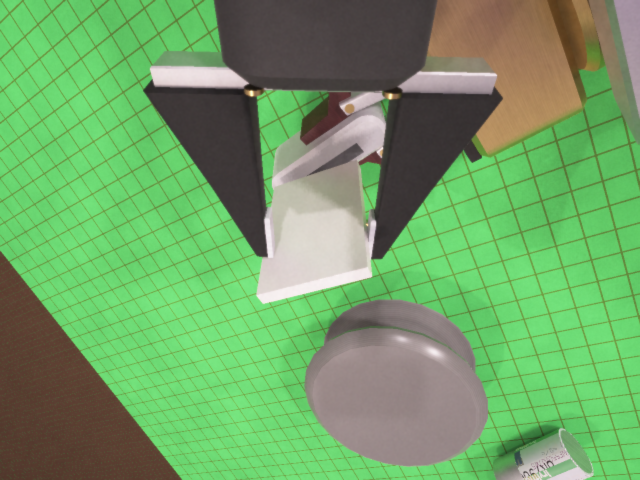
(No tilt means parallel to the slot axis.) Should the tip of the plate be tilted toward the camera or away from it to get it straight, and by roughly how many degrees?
Toward the camera, 2°

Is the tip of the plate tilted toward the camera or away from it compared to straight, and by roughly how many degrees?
Away from the camera, 2°

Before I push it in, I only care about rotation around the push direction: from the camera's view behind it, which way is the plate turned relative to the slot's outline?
Clockwise

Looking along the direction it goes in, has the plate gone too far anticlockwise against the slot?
No

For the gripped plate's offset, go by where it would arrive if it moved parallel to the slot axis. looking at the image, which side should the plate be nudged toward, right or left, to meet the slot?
right

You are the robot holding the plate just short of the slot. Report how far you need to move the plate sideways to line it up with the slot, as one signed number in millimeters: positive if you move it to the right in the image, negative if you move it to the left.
+3.5 mm

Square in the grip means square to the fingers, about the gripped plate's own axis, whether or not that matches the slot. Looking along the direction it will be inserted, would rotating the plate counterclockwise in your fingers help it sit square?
No

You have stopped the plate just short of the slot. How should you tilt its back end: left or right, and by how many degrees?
Right, 2°
